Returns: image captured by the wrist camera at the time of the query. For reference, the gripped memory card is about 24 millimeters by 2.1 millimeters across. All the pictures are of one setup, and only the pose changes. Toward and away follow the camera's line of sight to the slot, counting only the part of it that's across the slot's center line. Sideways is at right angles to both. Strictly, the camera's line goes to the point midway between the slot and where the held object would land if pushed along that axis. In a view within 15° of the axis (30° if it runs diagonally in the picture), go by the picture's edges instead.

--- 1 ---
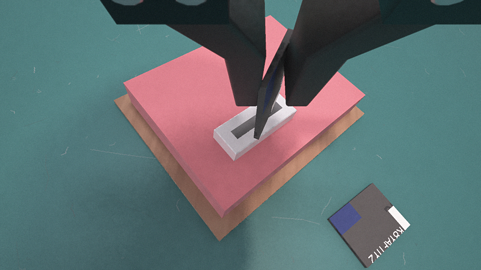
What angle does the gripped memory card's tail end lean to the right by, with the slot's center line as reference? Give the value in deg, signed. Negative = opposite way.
-6
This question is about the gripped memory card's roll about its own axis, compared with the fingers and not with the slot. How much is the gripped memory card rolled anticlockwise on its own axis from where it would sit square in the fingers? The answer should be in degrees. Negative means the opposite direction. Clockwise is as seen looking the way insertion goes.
-24
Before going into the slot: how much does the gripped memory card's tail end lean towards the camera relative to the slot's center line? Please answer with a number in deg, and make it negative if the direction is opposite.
6

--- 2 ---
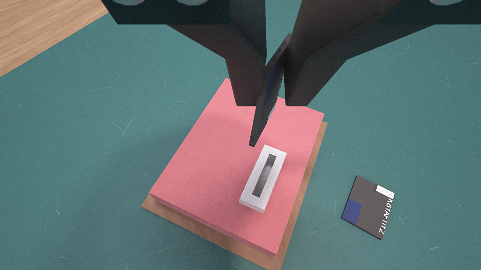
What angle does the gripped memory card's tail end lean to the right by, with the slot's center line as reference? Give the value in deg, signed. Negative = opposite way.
0
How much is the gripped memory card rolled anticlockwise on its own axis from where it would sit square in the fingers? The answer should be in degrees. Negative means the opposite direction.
-24
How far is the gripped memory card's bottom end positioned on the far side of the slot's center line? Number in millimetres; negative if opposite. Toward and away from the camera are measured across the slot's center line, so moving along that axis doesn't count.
0.0
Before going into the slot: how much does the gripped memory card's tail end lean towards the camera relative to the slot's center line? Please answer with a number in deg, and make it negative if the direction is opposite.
-10

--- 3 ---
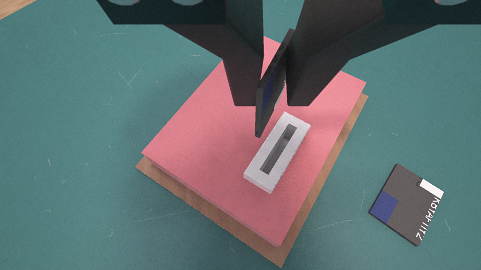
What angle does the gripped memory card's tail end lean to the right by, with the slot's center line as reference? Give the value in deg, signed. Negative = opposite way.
-2
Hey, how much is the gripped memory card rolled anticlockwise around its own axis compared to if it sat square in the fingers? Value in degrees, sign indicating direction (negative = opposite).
-26
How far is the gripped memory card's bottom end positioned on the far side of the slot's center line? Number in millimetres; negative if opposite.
7.8
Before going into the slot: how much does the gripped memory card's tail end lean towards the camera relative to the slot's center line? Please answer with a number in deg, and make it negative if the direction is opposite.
2

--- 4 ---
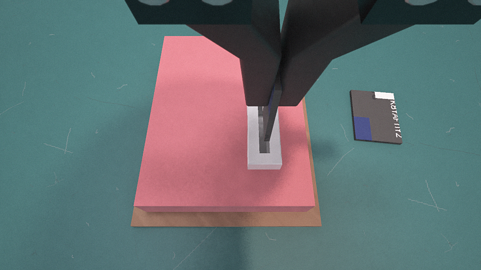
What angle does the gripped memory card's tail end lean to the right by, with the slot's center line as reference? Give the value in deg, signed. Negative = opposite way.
0
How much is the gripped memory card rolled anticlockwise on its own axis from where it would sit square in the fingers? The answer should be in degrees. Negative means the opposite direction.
0
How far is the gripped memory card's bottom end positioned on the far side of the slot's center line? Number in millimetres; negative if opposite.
0.0
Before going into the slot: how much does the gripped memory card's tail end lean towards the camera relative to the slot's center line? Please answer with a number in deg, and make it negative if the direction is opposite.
0

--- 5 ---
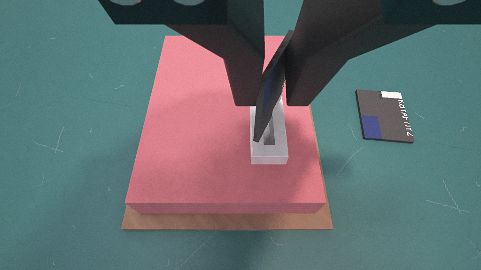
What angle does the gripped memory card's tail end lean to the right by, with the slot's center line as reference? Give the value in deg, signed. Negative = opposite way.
0
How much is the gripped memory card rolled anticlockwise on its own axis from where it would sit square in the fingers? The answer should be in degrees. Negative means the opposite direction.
-26
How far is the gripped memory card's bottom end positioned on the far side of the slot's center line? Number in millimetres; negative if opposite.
-1.9
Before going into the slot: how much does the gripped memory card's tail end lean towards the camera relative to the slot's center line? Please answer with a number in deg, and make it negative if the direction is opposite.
0

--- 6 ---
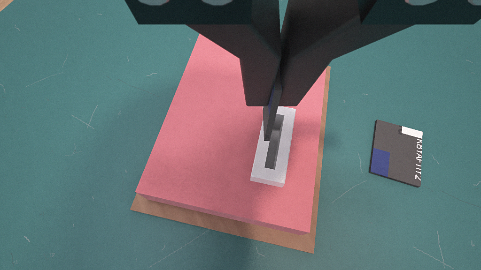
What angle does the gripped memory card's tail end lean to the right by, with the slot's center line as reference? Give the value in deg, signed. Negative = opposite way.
0
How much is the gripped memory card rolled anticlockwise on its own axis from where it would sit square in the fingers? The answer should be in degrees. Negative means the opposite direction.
0
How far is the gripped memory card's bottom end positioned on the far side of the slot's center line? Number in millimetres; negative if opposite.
5.1
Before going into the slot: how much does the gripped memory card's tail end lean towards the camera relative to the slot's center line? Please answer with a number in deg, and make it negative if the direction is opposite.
0

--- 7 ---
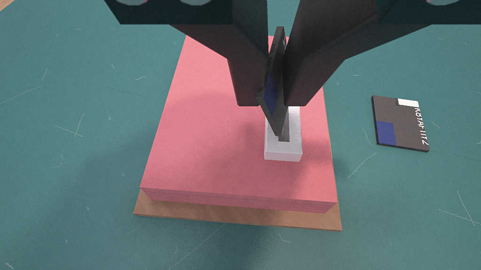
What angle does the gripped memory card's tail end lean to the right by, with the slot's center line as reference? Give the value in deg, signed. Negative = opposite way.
-13
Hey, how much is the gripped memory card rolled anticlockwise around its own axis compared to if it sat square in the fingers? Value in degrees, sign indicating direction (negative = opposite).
-17
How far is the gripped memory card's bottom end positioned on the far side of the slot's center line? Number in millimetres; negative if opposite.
0.2
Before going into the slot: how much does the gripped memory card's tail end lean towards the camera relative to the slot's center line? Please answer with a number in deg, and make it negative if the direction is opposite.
17

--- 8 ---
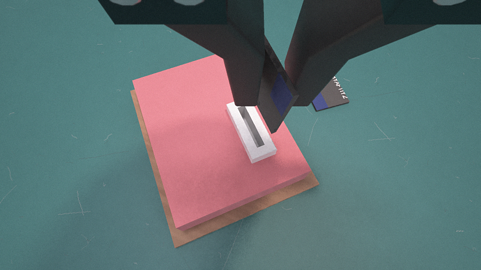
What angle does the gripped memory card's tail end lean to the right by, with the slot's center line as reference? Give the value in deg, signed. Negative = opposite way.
4
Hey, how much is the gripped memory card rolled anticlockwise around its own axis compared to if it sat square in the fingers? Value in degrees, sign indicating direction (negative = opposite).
25
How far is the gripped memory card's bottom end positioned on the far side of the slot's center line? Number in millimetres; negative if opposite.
-8.2
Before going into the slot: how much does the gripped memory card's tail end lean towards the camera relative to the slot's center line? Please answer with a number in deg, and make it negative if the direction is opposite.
8
